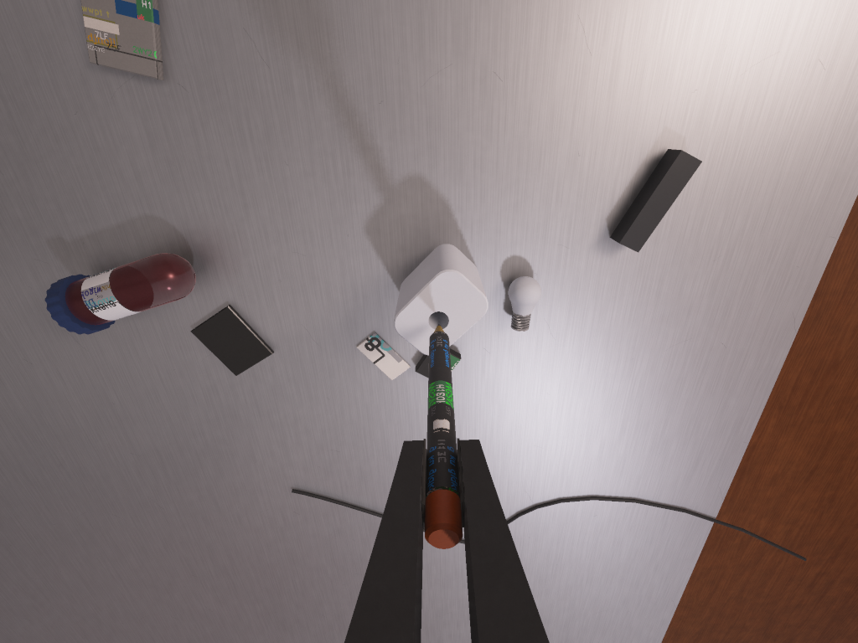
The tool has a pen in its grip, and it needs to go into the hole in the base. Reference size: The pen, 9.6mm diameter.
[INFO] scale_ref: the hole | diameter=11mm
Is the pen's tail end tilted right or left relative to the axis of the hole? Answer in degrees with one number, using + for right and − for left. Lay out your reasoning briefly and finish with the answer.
Leading end at (438, 324)
50 mm back along its center line: (440, 379)
If it were straight, that would be at (441, 379)
The difference has a component of 0.9 px left
At about 2.45 px/mm, that's 0.9 / 2.45 = 0.4 mm
Its tail end leans asin(0.4 / 50) = 0° that way
Answer: 0
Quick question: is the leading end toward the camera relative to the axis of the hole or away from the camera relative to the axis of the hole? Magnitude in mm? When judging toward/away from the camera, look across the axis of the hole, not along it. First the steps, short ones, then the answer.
Leading end at (438, 324), hole at (438, 320)
Gap along the axis ≈ 5.7 mm
Pushed straight in, it lands at (438, 319)
Its miss has a component of 1.1 px toward the camera
Scale that way ≈ 1.67 px/mm
Offset = 1.1 / 1.67 = 0.7 mm
Answer: toward, 0.7 mm
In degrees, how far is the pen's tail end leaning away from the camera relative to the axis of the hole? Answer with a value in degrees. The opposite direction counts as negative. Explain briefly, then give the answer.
Leading end at (438, 324)
50 mm back along its center line: (440, 379)
If it were straight, that would be at (441, 379)
The difference has a component of 0.0 px away from the camera
At about 2.04 px/mm, that's 0.0 / 2.04 = 0.0 mm
Its tail end leans asin(0.0 / 50) = 0° that way
Answer: 0
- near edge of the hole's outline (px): (438, 311)
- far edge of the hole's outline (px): (439, 329)
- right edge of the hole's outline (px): (448, 320)
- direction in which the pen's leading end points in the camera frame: [0.01, -0.44, 0.90]
